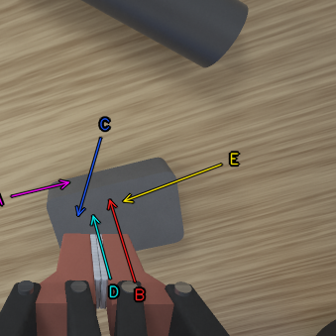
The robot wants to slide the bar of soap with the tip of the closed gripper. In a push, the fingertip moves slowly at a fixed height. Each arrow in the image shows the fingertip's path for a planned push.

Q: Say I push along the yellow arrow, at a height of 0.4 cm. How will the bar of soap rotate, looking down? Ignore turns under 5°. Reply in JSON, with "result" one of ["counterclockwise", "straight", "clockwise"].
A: {"result": "straight"}
